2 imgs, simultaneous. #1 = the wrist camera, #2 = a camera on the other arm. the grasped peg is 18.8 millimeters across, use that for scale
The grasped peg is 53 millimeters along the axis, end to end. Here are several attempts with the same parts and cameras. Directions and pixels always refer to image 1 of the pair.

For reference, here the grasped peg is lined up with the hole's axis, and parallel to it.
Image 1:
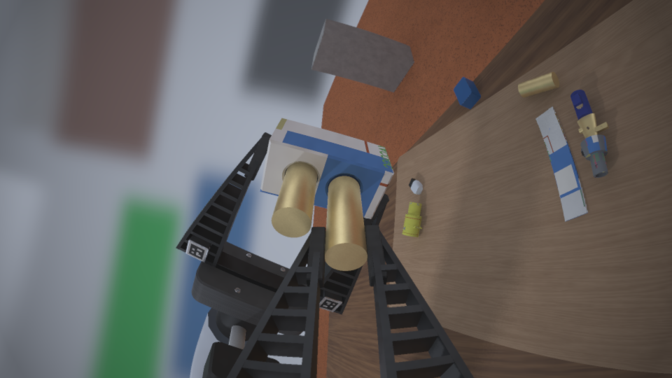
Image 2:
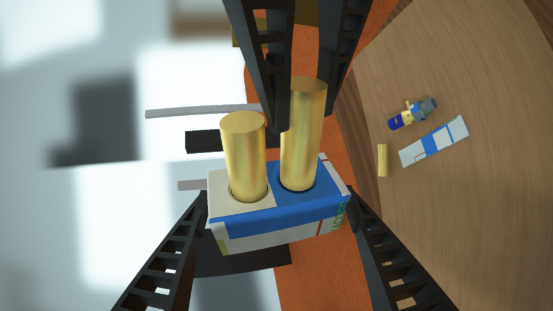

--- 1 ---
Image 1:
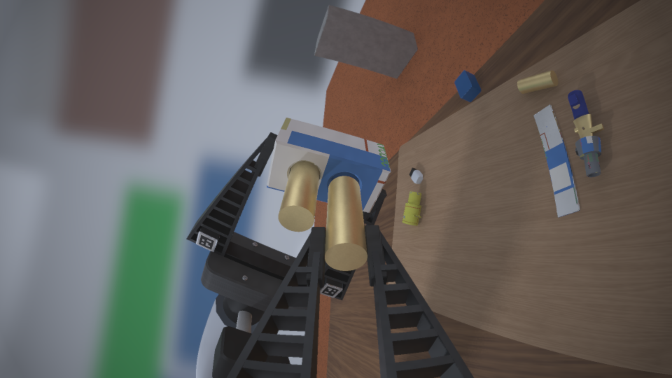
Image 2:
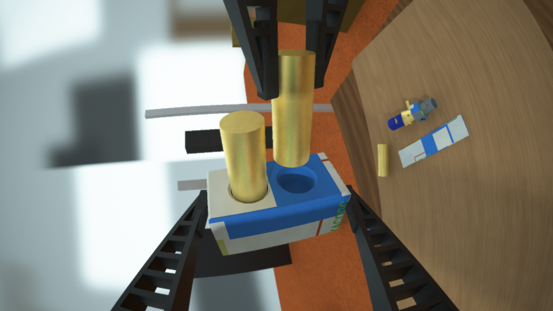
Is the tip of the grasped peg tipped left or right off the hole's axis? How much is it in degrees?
0.7° left
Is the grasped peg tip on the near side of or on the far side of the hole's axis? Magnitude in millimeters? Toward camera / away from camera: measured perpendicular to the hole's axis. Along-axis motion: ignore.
5.9 mm to the near side
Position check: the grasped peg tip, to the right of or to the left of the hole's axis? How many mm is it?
0.3 mm left
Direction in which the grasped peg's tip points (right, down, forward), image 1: [0.01, -0.56, 0.83]

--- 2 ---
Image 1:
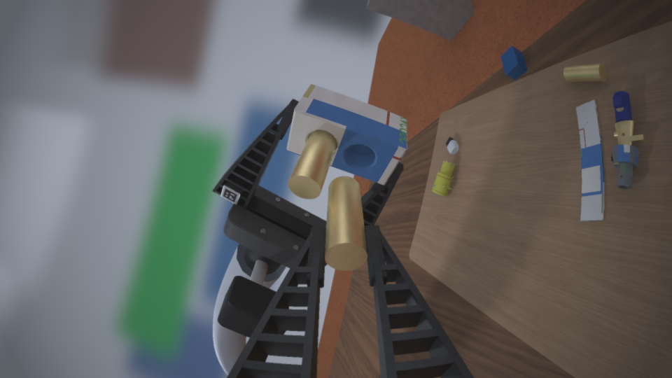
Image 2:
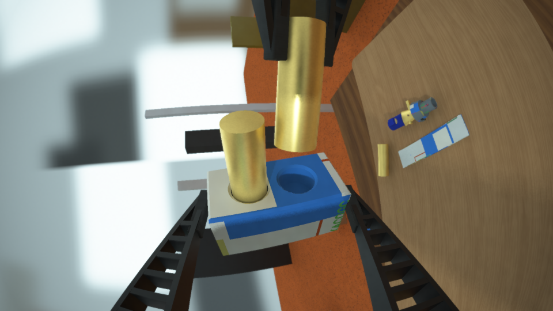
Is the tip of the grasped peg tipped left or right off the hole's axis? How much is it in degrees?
9.4° left
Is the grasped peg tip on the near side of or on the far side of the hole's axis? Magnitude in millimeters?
4.1 mm to the far side
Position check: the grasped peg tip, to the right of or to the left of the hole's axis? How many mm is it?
5.0 mm left
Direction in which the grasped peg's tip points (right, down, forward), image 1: [0.01, -0.56, 0.83]

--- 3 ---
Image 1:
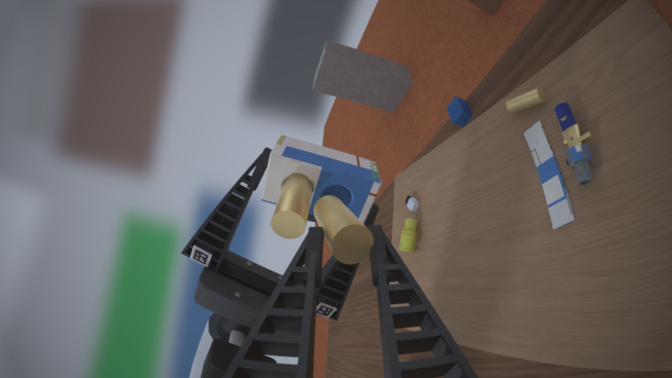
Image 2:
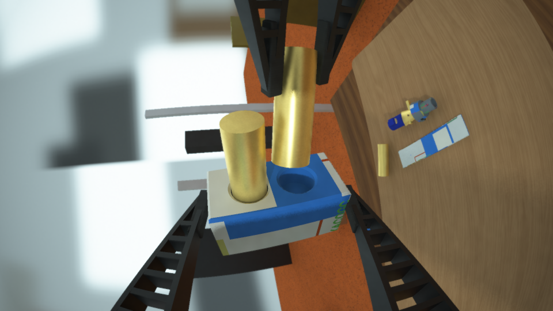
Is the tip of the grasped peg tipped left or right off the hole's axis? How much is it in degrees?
12.7° left
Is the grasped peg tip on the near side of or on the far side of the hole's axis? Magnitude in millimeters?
0.2 mm to the near side
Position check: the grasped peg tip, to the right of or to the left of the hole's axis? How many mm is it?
4.9 mm left
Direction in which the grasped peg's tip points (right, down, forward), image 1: [-0.22, -0.21, 0.95]
